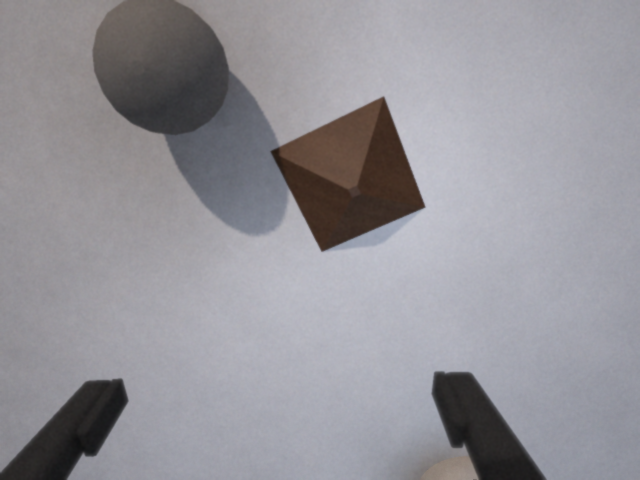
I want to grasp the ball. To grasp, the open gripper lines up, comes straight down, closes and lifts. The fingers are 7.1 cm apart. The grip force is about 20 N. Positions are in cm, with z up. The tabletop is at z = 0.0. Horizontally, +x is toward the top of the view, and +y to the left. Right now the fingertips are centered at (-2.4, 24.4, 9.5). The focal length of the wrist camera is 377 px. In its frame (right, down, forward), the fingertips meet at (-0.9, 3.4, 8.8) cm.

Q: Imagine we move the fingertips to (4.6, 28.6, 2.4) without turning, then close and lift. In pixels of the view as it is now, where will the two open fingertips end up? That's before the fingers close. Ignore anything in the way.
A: (58, 68) and (270, 64)

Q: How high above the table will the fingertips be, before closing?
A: 2.4 cm

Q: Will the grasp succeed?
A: Yes

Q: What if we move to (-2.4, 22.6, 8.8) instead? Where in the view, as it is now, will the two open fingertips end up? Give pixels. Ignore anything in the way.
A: (209, 365) and (493, 358)
